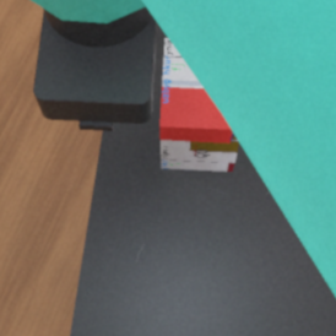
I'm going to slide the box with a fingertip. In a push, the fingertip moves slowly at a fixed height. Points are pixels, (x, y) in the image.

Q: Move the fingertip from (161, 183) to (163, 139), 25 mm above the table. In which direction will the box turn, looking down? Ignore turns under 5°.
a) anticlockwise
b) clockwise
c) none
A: b
